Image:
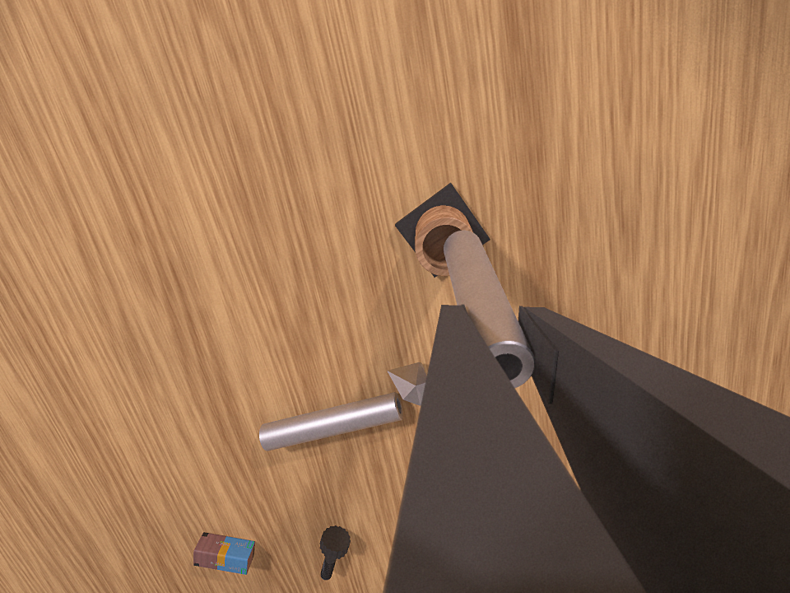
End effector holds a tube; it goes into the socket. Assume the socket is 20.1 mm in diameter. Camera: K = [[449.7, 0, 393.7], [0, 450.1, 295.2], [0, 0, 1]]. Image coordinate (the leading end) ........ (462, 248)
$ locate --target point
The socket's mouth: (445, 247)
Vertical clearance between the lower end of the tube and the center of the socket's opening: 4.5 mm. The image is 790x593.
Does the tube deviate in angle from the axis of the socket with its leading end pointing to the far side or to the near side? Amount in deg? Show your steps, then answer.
If it were straight, the tube would be seen about 17° from end-on
It's seen about 23° from end-on
Its back end leans 23 - 17 = 6° to the far side, so its leading end points to the near side
So: 6° to the near side
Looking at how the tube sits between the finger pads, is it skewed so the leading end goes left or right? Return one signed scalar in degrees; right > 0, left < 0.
-3
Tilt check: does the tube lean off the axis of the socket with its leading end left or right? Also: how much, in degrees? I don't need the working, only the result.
1° left
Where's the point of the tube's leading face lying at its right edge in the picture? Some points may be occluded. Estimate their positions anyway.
(481, 243)
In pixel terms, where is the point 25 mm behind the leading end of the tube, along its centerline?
(471, 273)
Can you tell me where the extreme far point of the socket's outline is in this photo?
(451, 268)
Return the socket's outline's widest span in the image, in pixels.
47
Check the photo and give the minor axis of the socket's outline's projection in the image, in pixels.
44
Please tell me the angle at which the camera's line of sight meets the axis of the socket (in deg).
16
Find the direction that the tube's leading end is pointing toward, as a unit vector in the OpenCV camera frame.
[0.00, -0.47, 0.88]
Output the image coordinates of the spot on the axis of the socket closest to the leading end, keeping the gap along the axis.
(446, 250)
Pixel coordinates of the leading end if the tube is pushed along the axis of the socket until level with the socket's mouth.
(461, 245)
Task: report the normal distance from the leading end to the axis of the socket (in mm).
6.9
